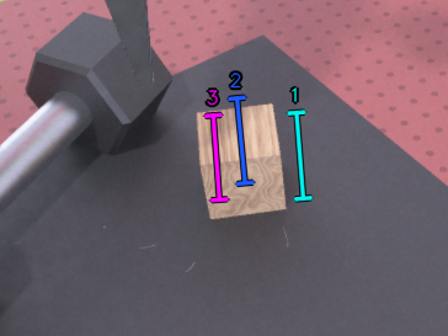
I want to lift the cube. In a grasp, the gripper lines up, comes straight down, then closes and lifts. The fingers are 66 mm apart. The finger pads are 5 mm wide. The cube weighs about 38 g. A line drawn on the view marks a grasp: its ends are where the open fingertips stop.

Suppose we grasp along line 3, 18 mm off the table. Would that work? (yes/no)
yes
